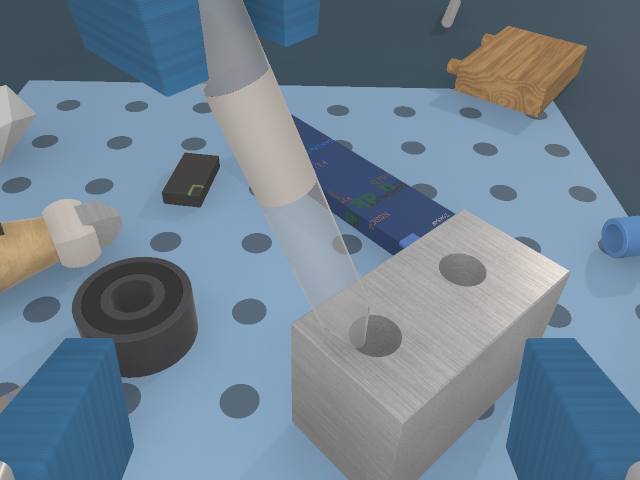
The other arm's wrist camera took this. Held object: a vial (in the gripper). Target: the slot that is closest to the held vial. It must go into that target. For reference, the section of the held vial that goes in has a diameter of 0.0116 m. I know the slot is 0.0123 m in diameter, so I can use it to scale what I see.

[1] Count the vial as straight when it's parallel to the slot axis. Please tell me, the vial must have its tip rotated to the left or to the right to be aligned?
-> To the left.

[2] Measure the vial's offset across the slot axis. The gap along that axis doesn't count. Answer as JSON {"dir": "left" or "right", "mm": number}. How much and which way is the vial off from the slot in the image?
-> {"dir": "left", "mm": 3.5}

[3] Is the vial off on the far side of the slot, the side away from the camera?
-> No

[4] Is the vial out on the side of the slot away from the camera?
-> No

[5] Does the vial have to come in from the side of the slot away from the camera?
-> No
